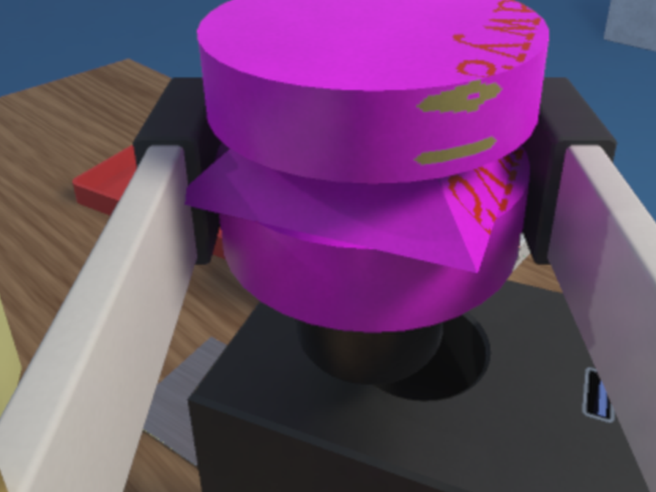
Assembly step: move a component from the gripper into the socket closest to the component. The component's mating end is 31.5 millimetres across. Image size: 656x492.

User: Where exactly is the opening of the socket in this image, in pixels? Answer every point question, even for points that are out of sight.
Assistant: (417, 342)

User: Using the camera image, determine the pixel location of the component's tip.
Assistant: (369, 329)

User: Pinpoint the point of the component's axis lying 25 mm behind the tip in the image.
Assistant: (369, 236)

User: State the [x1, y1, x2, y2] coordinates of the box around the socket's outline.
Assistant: [350, 295, 486, 397]

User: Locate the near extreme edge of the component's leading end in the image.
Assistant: (363, 384)

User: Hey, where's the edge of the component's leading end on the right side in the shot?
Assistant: (437, 334)

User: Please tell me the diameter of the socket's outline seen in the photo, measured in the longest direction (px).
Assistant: 137

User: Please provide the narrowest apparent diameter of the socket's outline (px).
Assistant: 100

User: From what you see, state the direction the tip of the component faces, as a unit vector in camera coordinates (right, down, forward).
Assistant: [0.01, 0.89, 0.46]

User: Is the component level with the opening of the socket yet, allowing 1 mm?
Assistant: No

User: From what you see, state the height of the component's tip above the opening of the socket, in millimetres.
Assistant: 10.8

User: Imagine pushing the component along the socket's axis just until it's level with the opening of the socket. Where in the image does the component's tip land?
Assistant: (368, 365)

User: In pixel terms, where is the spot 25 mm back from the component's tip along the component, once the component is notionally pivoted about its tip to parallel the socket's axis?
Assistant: (371, 236)

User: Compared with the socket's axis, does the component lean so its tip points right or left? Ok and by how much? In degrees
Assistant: 1° right

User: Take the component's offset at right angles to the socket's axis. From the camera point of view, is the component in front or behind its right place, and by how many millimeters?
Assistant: In front, 8.3 mm

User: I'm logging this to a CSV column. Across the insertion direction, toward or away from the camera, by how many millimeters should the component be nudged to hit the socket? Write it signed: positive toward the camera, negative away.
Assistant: -8.3

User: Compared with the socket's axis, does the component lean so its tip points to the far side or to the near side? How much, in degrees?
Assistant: 0°

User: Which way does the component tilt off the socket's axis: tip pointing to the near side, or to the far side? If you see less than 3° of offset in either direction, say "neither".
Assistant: neither

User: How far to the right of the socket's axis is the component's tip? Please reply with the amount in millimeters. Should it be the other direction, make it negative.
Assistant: -11.1
